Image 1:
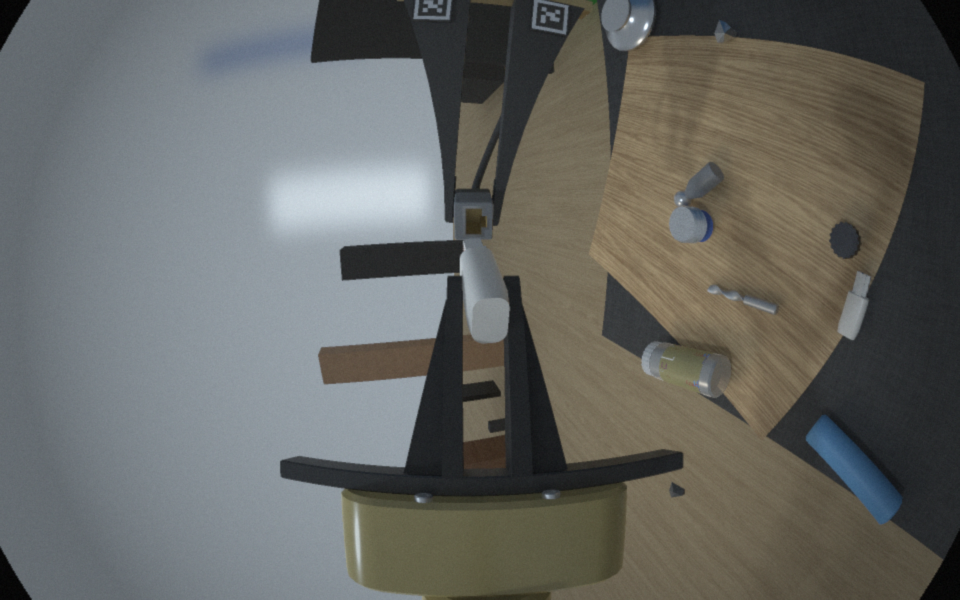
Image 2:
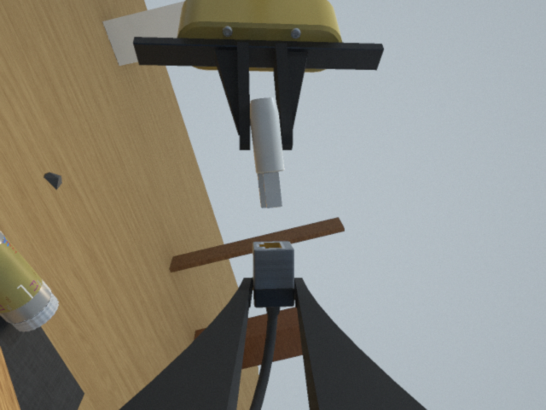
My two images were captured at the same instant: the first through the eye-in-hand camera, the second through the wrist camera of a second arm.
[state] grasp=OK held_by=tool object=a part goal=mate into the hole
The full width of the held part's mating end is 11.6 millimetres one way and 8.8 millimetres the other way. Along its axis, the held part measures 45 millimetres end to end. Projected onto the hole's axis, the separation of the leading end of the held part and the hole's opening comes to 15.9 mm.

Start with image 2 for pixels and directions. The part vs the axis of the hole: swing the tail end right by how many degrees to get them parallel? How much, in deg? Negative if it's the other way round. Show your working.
Tip at (273, 206)
30 mm back along its center line: (266, 137)
If it were straight, that would be at (273, 137)
The difference has a component of 7.0 px left
At about 2.32 px/mm, that's 7.0 / 2.32 = 3.0 mm
Its tail end leans asin(3.0 / 30) = 6° that way, so its tip points right
So: 6
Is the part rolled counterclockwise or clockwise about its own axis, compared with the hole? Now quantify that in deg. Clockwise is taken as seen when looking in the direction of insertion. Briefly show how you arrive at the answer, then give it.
Across its tip, its midline runs from (263, 207) to (283, 205)
Matched to the hole, that would run from (263, 207) to (283, 205)
So it's rolled about 0°
So: 0 degrees
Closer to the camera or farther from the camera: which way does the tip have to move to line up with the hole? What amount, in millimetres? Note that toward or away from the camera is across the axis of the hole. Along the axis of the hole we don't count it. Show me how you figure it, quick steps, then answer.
Image 2: tip at (273, 206), hole at (272, 245)
Image 1: tip at (471, 251), hole at (473, 221)
Let g be the gap along the axis, d the offset away from image 2's camera, and s the offset to the right in image 2
s ≈ 0.5 mm
In image 2 it looks 17.0 mm out along the axis: 0.98 g + 0.21 d = 17.0
In image 1 it looks 11.8 mm out along the axis: 0.35 g + 0.93 d - 0.13 s = 11.8
Solving: g = 15.9 mm, d = 6.8 mm
So: 6.8 mm closer
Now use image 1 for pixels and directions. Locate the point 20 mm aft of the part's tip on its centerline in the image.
(478, 277)
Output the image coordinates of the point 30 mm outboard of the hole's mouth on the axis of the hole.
(475, 251)
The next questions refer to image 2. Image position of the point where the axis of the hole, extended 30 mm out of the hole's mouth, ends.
(272, 174)
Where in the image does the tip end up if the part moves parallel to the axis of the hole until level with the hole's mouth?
(273, 242)
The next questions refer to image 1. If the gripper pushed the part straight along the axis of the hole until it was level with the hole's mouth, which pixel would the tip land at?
(471, 236)
